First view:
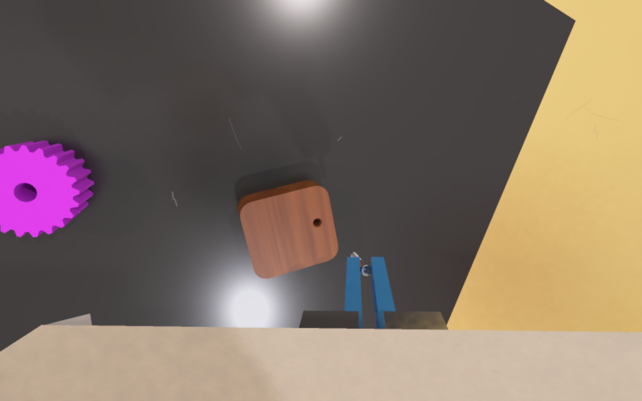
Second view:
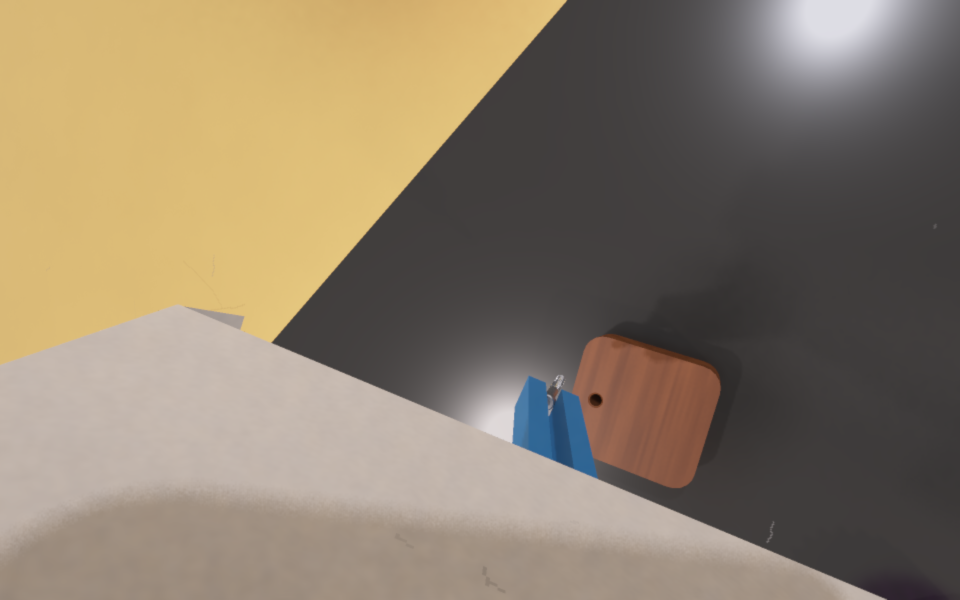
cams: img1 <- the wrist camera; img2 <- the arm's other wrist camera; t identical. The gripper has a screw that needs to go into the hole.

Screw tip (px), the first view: (353,255)
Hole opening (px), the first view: (317,222)
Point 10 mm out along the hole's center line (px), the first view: (322,228)
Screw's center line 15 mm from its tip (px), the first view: (361,265)
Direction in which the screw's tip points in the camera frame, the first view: [-0.15, -0.14, 0.98]
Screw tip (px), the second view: (560,379)
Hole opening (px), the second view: (595,400)
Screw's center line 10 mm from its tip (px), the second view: (554,389)
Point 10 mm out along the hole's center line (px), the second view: (589,405)
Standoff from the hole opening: 29.5 mm
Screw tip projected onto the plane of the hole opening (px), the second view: (581,368)
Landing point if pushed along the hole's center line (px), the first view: (334,235)

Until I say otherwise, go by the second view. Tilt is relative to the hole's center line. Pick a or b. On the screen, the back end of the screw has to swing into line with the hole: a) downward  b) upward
b

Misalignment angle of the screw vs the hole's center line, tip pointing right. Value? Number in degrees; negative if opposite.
-3.9

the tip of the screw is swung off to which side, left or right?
left

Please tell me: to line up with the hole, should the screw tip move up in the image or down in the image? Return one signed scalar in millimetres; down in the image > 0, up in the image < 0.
11.2

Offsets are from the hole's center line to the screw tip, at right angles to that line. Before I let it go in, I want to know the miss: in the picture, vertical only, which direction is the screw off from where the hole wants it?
Up

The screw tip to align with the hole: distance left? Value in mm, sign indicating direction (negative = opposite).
-5.0
